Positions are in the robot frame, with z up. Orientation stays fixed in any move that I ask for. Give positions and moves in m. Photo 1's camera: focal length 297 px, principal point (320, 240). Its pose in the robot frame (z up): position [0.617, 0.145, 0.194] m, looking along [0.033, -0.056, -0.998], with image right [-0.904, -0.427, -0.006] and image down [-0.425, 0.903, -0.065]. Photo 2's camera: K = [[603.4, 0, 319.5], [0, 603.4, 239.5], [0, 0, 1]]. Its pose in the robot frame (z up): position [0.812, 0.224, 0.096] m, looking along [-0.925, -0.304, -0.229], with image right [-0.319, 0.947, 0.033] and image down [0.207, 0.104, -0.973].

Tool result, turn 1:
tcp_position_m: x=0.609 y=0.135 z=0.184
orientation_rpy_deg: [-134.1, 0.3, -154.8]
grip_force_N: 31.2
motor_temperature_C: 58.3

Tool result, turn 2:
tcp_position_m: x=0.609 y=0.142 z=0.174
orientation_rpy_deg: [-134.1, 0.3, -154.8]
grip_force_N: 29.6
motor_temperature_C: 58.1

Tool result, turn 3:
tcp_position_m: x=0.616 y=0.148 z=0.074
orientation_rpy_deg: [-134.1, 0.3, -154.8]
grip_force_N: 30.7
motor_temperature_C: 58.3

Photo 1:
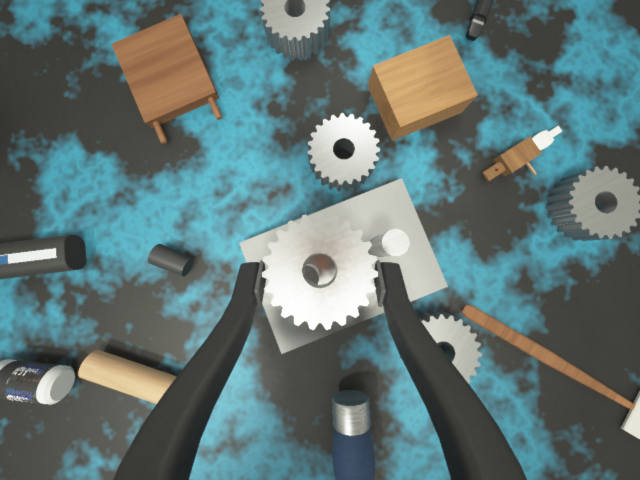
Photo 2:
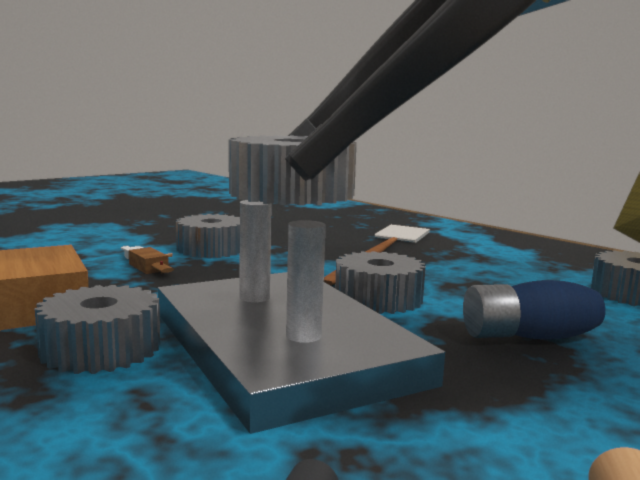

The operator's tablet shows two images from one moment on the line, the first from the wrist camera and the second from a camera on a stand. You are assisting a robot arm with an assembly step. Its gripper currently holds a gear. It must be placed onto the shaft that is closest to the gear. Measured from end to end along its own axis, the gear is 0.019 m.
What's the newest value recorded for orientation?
[-134.1, 0.3, -154.8]
